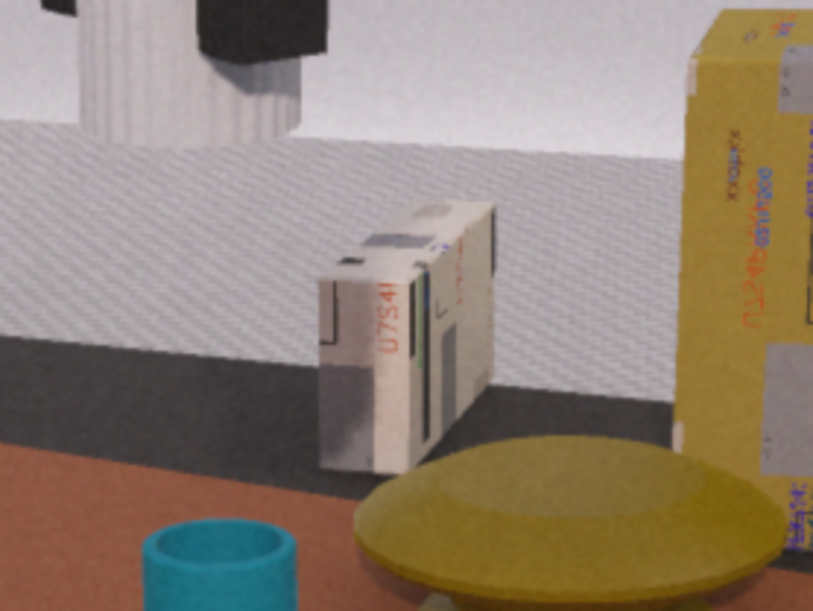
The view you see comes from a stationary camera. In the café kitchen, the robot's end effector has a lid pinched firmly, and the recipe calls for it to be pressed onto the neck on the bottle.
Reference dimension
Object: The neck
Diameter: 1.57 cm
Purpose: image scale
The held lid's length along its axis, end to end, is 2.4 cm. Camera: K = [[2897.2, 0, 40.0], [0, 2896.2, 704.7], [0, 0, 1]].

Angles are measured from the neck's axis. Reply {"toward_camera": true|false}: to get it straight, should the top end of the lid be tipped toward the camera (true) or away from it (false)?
{"toward_camera": false}

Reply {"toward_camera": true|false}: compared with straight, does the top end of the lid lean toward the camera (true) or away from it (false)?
{"toward_camera": true}

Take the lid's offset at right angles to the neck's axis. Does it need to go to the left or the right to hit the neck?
right

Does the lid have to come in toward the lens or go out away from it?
in

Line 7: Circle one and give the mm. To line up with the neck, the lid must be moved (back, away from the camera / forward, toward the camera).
Forward, toward the camera, 3.0 mm

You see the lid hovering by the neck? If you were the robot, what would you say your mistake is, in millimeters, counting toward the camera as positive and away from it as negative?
-3.0 mm
